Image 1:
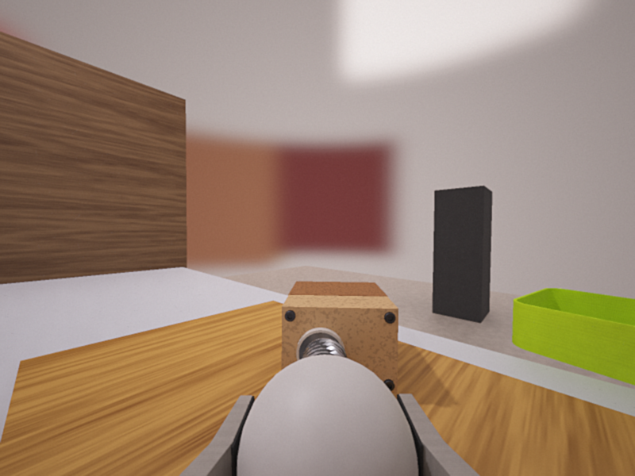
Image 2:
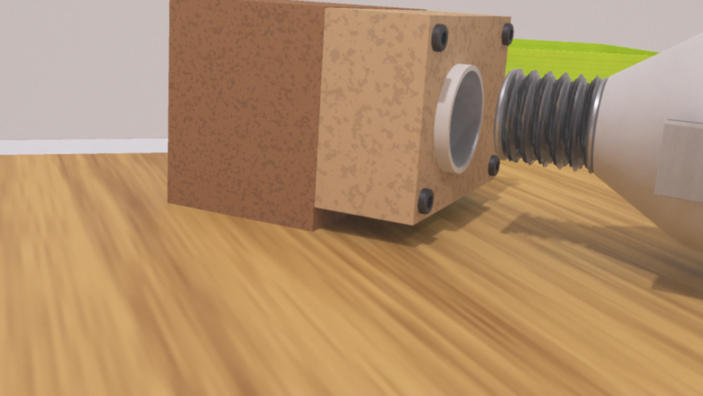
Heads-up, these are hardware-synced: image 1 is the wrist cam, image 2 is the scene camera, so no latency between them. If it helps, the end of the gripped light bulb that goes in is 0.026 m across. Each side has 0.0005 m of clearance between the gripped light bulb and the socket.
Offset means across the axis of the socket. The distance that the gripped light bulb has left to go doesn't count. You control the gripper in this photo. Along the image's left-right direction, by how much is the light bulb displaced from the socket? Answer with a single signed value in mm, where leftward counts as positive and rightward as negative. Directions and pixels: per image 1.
-2.4 mm
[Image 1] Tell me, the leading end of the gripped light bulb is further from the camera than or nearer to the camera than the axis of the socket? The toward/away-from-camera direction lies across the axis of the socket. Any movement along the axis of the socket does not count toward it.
nearer
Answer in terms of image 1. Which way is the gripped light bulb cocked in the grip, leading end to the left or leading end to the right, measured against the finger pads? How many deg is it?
0°
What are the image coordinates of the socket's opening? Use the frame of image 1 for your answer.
(320, 354)
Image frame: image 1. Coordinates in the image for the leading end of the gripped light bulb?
(324, 358)
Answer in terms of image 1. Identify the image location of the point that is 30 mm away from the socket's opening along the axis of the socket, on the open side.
(319, 383)
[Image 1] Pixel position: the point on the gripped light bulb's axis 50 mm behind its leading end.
(326, 427)
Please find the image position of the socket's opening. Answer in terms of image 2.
(466, 119)
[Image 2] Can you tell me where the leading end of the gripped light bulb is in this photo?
(506, 114)
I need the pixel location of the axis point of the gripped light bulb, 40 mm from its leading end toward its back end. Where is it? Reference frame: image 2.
(659, 132)
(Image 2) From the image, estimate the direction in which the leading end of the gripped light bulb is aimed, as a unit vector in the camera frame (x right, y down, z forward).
[-0.90, -0.16, 0.40]
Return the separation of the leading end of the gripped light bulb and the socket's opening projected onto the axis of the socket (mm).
10.2 mm
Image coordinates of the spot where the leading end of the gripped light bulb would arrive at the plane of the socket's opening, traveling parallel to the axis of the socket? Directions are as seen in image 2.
(470, 110)
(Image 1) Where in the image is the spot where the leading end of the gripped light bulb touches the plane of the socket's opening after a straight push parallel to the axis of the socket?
(324, 350)
